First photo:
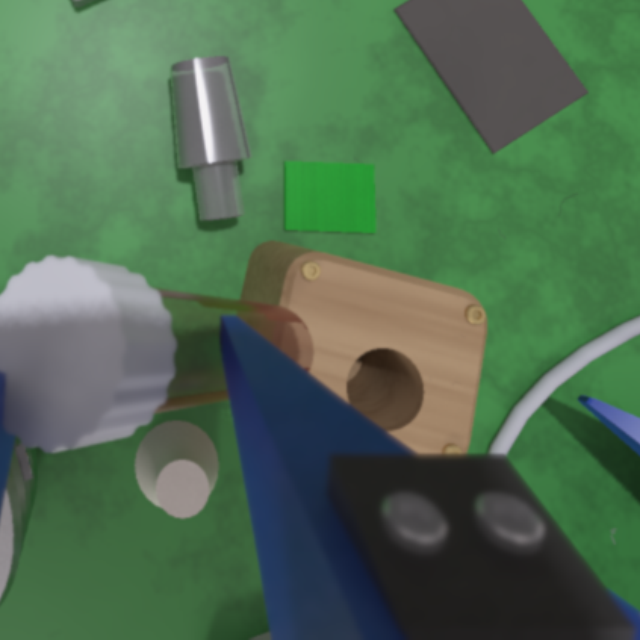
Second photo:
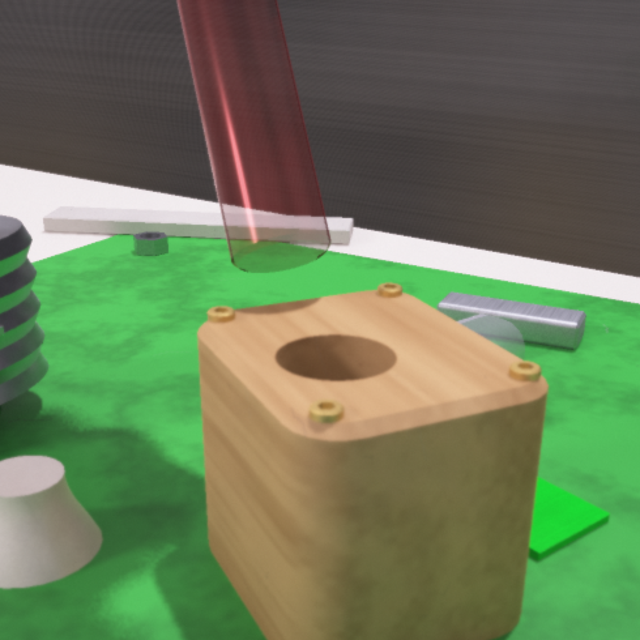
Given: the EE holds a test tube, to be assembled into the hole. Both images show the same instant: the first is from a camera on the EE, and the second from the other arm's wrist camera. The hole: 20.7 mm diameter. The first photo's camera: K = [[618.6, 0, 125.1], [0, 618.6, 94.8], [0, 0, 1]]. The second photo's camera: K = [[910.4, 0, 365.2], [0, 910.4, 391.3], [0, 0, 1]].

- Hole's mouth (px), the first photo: (385, 389)
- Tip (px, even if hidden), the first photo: (275, 346)
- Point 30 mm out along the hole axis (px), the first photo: (445, 431)
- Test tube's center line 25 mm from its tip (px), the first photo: (236, 347)
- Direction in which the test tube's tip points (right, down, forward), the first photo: [0.53, 0.32, 0.78]
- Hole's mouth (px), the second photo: (336, 356)
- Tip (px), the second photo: (282, 257)
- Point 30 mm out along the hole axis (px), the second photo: (338, 178)
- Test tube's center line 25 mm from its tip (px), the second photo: (257, 139)
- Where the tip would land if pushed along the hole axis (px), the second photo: (283, 295)
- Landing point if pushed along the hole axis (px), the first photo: (267, 339)
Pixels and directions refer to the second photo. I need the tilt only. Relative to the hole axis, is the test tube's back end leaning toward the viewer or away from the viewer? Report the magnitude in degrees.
34° away
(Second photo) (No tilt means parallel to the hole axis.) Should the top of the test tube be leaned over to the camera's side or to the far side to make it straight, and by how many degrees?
To the camera's side, 34 degrees.
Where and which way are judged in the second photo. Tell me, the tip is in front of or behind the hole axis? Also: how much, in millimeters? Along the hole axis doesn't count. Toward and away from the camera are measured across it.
32 mm behind
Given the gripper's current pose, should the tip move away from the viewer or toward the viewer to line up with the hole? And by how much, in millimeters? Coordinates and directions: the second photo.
32 mm toward
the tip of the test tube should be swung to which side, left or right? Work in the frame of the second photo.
left
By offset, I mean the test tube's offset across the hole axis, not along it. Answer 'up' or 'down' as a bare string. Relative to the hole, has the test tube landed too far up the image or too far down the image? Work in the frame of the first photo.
up
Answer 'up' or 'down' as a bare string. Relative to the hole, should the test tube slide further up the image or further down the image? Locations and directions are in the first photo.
down
